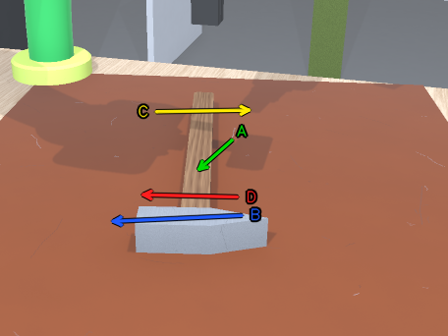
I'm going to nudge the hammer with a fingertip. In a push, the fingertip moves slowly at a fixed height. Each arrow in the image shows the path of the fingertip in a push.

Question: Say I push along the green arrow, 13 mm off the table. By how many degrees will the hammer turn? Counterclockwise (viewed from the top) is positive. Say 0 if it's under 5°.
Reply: 16
